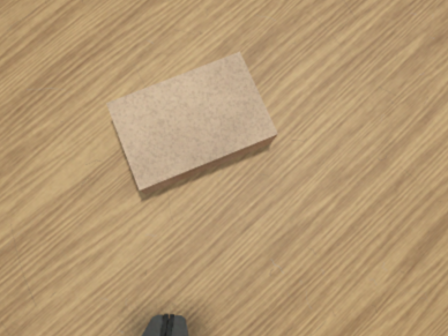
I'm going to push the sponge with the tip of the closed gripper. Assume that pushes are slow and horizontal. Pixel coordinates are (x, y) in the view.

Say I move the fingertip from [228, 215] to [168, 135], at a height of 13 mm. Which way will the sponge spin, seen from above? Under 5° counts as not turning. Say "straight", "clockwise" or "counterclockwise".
clockwise
